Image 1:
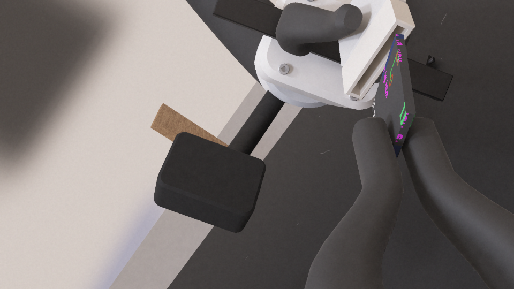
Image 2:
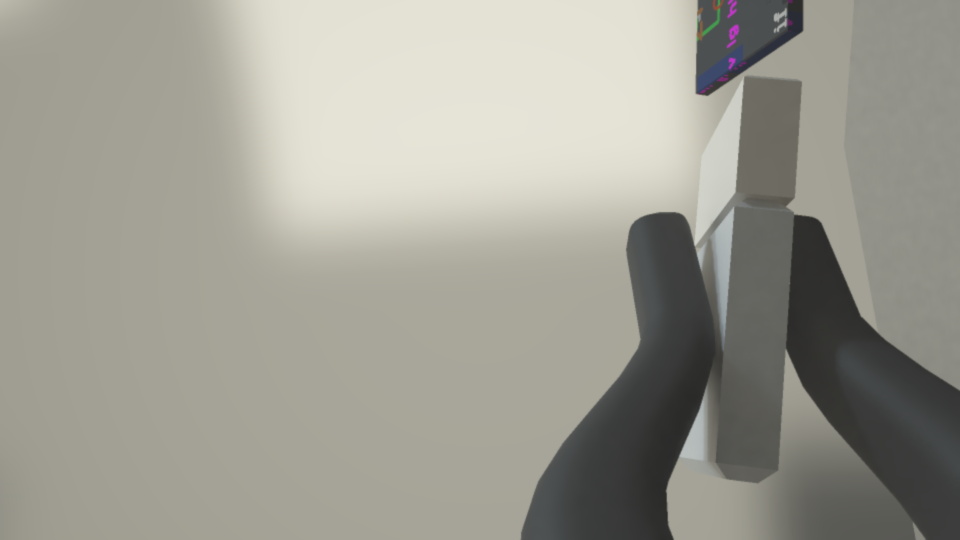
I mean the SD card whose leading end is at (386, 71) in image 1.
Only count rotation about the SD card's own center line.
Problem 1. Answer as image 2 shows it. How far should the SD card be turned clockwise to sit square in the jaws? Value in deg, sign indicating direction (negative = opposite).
+5
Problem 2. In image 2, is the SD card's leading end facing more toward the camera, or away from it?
Toward
